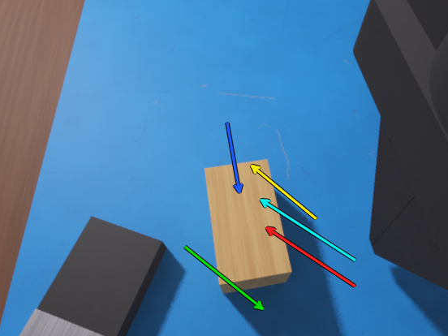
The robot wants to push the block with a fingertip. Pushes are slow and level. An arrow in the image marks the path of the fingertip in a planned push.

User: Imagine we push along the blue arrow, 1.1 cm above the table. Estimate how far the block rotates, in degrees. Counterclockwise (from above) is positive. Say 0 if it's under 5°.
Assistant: 0
